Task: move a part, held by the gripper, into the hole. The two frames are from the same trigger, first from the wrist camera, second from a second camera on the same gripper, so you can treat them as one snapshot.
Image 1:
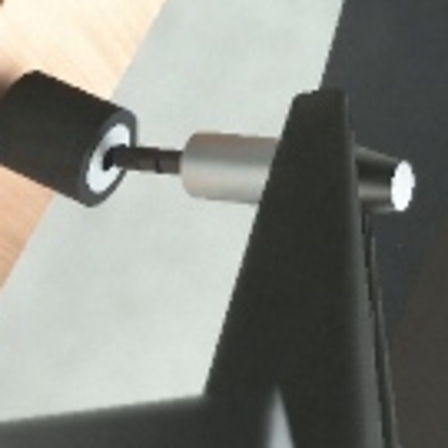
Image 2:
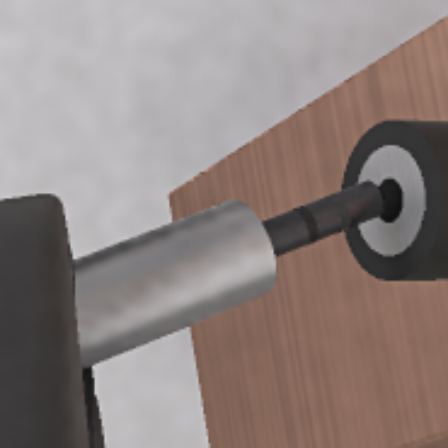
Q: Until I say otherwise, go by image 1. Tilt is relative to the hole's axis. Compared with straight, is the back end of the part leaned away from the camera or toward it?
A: Toward the camera

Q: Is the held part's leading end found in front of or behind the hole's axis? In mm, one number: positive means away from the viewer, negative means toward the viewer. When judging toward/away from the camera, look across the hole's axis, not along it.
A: 0.8

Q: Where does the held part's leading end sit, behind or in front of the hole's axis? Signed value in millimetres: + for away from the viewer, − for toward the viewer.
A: 0.8

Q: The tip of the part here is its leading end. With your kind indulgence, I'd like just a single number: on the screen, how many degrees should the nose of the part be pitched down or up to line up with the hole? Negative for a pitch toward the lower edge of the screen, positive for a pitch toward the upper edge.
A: +15°

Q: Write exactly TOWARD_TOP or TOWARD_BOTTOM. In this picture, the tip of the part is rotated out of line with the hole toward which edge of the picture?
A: TOWARD_BOTTOM
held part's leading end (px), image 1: x=116, y=156
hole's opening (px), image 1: x=109, y=158
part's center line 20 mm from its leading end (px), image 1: x=236, y=168
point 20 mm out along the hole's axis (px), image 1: x=231, y=214
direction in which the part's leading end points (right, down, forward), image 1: [-0.88, -0.10, 0.46]
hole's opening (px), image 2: x=389, y=200
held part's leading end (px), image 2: x=377, y=196
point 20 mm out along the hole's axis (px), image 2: x=204, y=199
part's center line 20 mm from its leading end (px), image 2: x=190, y=270
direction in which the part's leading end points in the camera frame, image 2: [0.88, -0.35, 0.32]
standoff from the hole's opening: 0.6 mm
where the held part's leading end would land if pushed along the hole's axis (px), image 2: x=382, y=196
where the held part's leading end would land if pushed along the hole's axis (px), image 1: x=113, y=154
